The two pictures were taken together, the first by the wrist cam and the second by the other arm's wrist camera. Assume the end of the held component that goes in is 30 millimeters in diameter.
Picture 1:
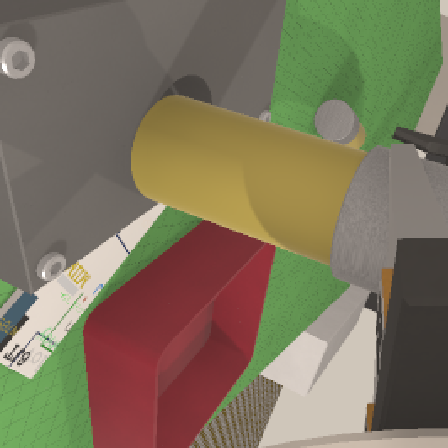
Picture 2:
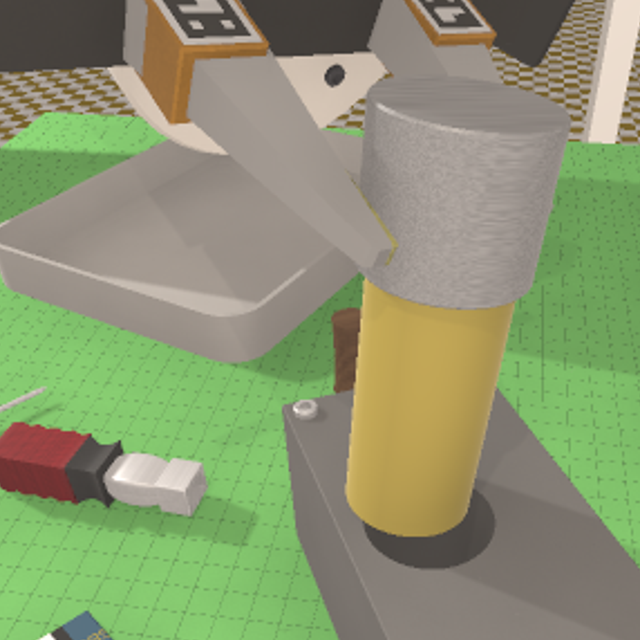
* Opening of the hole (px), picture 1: [181, 129]
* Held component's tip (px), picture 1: [169, 149]
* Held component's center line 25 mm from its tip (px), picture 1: [247, 175]
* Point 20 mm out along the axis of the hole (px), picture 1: [241, 154]
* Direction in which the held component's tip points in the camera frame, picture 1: [-0.91, -0.32, 0.25]
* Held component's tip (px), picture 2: [407, 494]
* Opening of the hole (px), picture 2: [429, 518]
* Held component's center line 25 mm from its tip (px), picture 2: [421, 407]
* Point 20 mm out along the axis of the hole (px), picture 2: [433, 455]
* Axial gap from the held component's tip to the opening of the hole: 2 mm
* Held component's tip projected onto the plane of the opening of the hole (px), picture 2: [407, 500]
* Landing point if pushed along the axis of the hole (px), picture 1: [164, 146]
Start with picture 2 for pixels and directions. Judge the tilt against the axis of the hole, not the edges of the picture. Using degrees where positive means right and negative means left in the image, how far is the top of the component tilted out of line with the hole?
5.4°
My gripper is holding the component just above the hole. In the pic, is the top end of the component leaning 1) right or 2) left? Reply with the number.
1
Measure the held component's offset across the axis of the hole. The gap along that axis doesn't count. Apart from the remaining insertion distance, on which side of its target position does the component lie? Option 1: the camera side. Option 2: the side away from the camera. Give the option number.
2
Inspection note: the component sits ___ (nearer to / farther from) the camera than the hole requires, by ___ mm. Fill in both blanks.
Farther from, 6 mm
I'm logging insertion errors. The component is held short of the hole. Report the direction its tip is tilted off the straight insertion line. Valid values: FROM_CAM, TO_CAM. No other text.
TO_CAM
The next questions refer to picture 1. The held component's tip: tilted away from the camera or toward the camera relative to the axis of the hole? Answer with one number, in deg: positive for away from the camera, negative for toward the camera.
5.2
